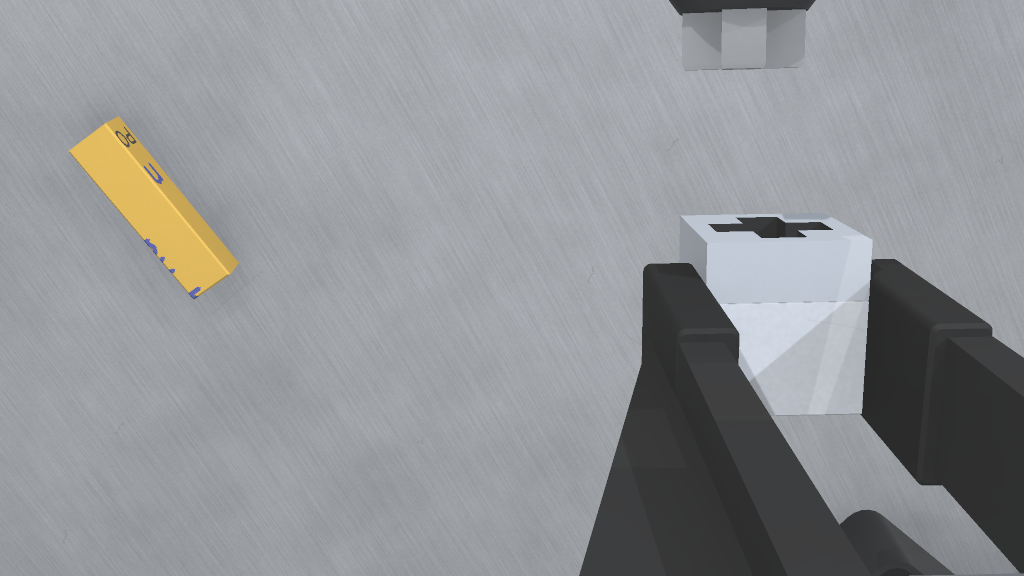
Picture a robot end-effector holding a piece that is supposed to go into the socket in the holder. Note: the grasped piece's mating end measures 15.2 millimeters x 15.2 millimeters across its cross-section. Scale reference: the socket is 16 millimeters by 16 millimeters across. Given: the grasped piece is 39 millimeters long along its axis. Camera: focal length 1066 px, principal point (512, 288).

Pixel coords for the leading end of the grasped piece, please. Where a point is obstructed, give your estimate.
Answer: (742, 68)
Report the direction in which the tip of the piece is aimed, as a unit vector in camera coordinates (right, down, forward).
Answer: [0.02, 0.98, 0.19]
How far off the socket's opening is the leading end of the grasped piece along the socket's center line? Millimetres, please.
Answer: 21.8 mm
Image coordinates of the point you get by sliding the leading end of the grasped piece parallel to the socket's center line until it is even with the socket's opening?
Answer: (736, 234)
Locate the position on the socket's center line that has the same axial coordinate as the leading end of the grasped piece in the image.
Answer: (775, 66)
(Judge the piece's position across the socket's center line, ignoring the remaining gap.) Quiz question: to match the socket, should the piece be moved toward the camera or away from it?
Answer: Away from it
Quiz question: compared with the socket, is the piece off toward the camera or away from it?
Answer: Toward it
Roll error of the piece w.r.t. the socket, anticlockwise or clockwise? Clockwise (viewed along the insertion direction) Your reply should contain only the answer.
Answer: clockwise
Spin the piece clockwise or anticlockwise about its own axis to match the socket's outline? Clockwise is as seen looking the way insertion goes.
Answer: anticlockwise
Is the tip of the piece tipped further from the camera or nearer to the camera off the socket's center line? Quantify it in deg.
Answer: nearer, 2.6 degrees
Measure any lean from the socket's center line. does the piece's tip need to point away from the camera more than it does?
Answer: yes
